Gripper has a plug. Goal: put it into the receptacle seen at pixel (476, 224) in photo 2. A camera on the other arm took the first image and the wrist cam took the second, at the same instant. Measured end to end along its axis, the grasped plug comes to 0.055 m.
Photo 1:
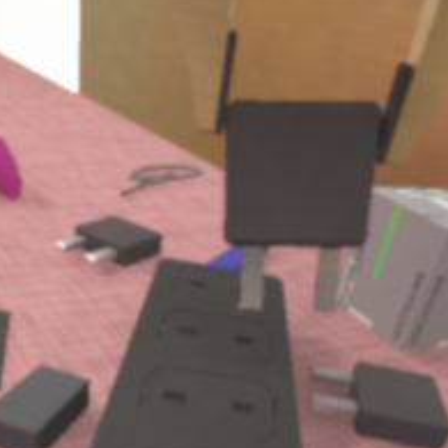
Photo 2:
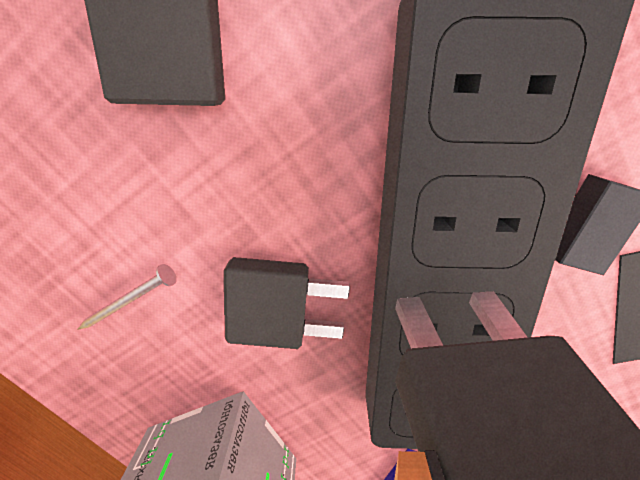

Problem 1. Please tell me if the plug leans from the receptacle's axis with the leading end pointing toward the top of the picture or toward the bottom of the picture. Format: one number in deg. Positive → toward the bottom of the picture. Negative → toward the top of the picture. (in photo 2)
-13

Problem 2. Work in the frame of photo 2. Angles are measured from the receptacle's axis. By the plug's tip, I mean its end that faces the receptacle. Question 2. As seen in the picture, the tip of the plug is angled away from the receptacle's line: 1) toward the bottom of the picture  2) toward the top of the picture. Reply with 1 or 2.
2

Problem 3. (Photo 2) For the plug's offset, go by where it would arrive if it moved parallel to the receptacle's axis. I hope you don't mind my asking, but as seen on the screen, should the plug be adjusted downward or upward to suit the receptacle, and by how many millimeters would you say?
Upward, 11.1 mm

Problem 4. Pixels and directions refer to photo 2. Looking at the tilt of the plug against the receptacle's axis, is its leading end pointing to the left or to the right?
left

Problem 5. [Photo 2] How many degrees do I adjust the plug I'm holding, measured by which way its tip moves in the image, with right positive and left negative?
8°
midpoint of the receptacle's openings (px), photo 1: (209,402)
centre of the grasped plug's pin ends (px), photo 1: (287,310)
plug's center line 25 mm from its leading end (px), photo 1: (293,222)
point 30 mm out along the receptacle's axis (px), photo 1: (225,317)
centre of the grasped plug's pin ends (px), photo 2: (443,298)
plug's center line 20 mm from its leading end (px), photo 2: (477,358)
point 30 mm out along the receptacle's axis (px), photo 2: (518,263)
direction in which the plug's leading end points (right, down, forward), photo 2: [-0.13, -0.59, 0.80]
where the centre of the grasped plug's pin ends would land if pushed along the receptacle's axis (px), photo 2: (418,252)
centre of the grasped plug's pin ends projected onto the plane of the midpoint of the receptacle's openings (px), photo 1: (266,391)

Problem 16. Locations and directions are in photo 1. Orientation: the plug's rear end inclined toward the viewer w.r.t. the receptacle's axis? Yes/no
no

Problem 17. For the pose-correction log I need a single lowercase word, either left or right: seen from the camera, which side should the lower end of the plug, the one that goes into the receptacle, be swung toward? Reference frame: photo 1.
left

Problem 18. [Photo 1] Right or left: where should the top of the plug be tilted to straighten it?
right
